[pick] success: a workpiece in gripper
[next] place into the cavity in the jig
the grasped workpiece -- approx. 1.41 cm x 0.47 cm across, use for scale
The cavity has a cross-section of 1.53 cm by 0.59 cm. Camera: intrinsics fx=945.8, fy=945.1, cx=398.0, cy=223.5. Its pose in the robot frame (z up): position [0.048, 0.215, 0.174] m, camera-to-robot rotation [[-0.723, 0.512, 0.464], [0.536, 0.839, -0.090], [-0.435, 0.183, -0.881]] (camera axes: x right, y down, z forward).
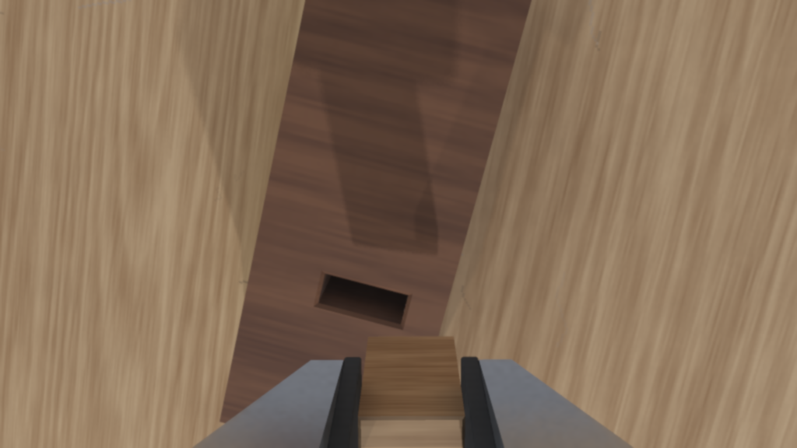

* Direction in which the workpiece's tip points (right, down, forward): [0.01, -0.21, 0.98]
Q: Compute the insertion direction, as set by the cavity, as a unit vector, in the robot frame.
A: [0.22, -0.28, -0.93]
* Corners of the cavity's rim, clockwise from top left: (324, 274), (408, 296), (400, 325), (317, 304)
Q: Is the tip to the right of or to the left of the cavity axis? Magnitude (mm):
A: Right, 10.3 mm
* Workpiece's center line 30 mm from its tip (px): (411, 424)
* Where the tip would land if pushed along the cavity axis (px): (416, 321)
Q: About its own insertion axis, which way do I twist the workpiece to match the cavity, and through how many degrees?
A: Clockwise, through 14 degrees.
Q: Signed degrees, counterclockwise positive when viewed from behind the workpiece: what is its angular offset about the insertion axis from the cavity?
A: +14
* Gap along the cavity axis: 11.7 mm
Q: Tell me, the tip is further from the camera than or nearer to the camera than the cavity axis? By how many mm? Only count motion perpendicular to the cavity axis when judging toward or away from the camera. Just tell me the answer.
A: Further, 1.2 mm
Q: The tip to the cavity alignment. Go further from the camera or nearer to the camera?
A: Nearer
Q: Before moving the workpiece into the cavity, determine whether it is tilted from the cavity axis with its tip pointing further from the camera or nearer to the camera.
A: Further
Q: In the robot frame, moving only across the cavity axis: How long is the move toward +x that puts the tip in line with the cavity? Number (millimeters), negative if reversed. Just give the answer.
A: 4.9
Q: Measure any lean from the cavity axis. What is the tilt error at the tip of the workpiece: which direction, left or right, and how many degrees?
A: Left, 4°
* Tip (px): (411, 349)
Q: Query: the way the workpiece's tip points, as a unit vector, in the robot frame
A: [0.34, -0.26, -0.90]
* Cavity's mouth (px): (362, 300)
